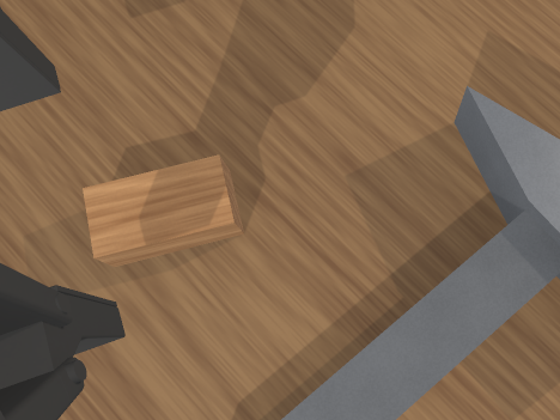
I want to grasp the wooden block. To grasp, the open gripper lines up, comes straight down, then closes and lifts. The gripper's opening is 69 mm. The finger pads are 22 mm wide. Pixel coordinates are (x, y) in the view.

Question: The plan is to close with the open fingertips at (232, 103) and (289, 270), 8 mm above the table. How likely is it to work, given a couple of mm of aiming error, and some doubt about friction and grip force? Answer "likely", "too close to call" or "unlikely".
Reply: too close to call
